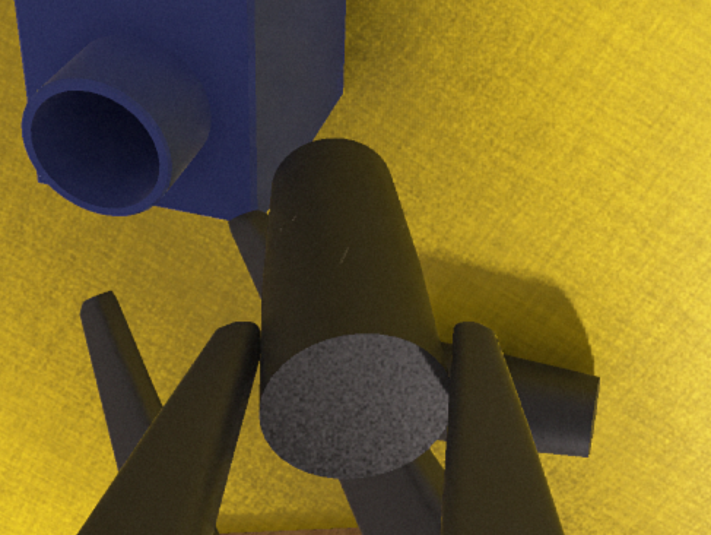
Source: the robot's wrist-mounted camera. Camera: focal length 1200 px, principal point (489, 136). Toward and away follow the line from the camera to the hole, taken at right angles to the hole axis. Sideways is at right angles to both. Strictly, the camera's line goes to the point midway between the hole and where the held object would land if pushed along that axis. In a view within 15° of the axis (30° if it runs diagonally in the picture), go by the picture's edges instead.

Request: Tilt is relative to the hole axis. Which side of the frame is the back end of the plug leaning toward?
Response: Right
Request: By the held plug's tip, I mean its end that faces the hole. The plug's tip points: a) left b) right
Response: a
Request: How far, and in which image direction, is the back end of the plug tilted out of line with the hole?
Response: 17° to the right
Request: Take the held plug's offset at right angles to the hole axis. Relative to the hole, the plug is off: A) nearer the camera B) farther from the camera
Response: A
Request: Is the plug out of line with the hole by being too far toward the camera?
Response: Yes
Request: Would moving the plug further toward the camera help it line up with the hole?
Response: No
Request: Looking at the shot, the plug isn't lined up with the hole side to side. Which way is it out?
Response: Right
